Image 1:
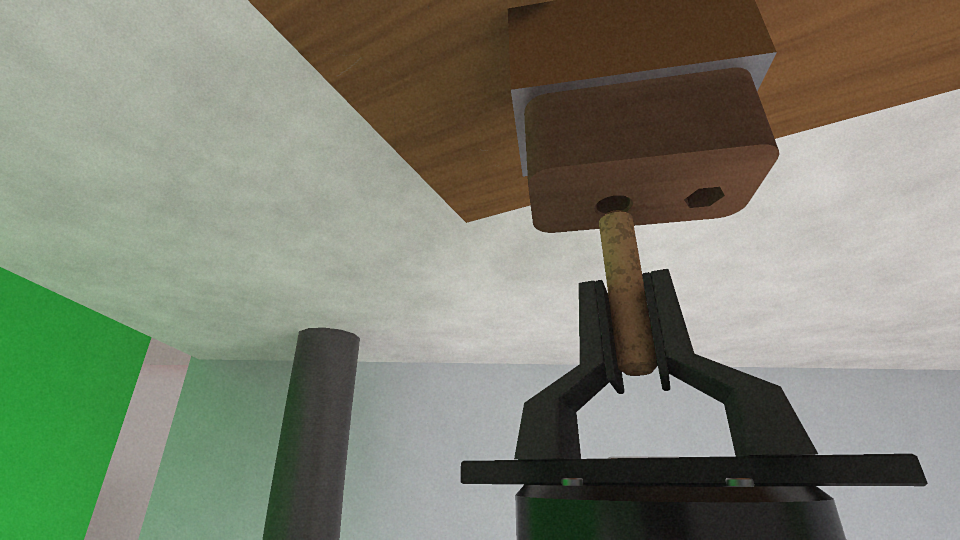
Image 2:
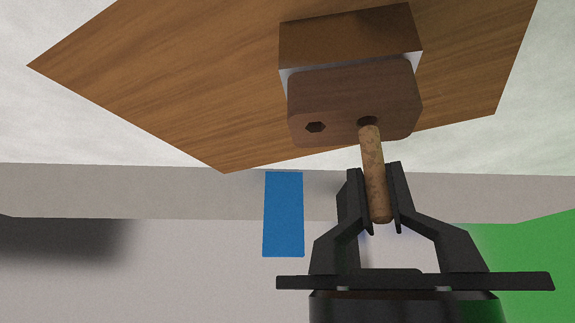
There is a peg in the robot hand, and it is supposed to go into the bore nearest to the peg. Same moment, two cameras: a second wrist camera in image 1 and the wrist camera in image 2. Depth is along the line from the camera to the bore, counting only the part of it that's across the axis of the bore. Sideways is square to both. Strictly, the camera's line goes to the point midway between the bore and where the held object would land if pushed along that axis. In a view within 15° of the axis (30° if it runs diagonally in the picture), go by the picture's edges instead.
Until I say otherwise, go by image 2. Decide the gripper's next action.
It's lined up and straight, so guide it straight in.
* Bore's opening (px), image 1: (613, 206)
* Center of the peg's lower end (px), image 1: (614, 216)
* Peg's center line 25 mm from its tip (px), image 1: (625, 284)
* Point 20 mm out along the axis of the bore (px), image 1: (621, 258)
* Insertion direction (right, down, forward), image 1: [0.00, -0.91, 0.42]
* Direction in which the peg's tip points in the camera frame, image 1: [0.00, -0.91, 0.42]
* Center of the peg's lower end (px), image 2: (367, 128)
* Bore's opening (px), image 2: (367, 122)
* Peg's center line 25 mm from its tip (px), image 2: (374, 169)
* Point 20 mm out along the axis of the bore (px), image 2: (371, 153)
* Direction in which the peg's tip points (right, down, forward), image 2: [0.00, -0.91, 0.42]
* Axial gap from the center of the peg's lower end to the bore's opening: 4 mm
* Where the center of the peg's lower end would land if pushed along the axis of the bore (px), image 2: (367, 122)
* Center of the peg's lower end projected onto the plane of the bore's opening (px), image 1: (613, 206)
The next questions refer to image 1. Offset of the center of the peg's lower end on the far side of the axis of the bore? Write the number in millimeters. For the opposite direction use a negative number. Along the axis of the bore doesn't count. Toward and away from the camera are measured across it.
0
